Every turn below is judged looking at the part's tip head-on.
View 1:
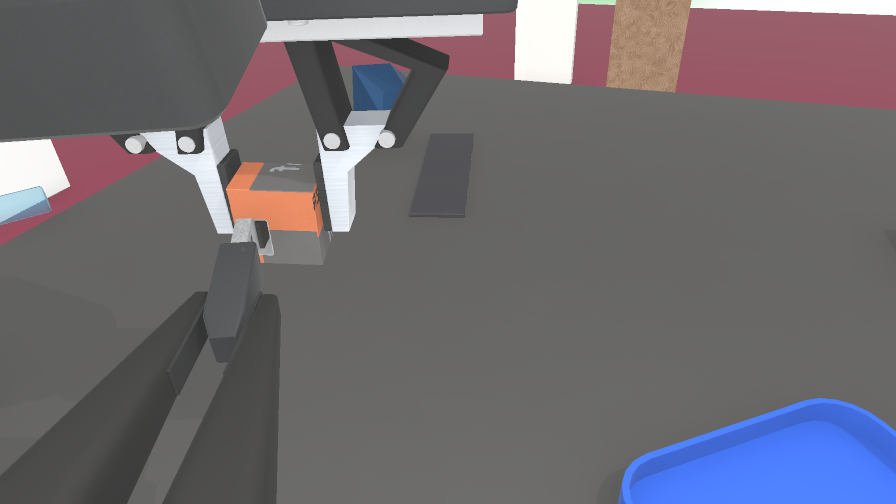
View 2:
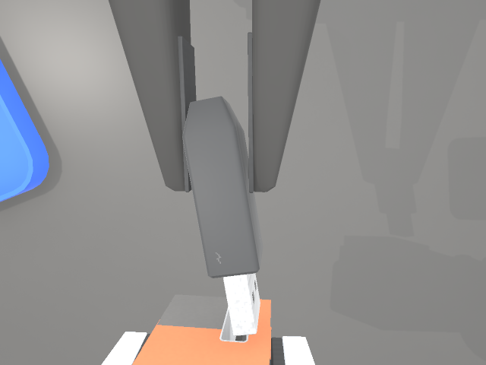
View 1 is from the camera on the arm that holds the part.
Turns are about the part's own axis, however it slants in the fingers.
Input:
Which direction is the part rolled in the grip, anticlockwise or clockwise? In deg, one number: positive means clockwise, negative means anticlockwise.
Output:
0
